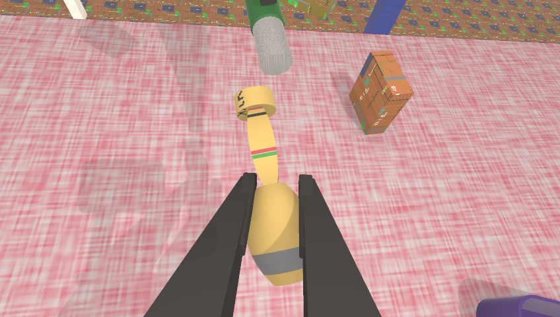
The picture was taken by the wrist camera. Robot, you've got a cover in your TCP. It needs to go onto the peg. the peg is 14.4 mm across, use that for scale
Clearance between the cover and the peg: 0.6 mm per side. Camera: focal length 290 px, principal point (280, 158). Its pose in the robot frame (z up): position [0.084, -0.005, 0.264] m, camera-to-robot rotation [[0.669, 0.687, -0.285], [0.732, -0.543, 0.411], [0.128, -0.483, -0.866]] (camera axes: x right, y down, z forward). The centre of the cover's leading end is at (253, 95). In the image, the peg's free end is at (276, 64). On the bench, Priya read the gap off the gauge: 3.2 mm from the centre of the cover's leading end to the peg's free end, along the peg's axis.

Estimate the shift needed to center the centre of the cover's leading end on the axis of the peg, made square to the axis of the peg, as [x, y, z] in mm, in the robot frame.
[6.8, 7.1, 17.4]
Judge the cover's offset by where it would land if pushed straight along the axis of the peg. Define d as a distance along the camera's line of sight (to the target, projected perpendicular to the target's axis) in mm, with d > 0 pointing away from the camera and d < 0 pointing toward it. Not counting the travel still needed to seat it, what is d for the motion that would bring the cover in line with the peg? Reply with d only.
-15
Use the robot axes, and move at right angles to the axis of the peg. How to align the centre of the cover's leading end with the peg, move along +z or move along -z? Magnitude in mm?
+z, 17 mm
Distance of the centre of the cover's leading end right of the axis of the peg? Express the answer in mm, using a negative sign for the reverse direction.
-13
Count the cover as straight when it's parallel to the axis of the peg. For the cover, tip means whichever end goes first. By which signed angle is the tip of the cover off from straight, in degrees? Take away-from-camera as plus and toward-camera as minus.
-5°
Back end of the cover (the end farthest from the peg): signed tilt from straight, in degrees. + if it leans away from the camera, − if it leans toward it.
5°
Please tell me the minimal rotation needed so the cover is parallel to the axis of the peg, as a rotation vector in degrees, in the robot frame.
[-3, -5, -1]
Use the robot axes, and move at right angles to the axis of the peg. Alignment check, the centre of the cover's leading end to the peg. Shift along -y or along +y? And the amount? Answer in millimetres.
+y, 7 mm
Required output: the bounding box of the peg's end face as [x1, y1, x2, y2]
[260, 53, 292, 75]
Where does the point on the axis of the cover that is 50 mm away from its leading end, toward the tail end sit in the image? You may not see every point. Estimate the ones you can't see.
(273, 197)
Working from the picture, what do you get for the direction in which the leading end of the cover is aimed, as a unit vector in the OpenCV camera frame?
[-0.19, -0.95, 0.24]
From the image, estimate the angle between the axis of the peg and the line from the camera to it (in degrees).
53°
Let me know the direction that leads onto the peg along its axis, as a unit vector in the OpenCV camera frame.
[-0.20, -0.92, 0.33]
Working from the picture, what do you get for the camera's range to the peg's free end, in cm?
13.3 cm
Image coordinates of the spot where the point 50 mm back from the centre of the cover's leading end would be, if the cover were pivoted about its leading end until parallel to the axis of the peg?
(273, 195)
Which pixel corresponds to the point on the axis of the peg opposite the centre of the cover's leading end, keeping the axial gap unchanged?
(278, 70)
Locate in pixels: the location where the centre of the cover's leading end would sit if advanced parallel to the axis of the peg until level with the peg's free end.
(252, 89)
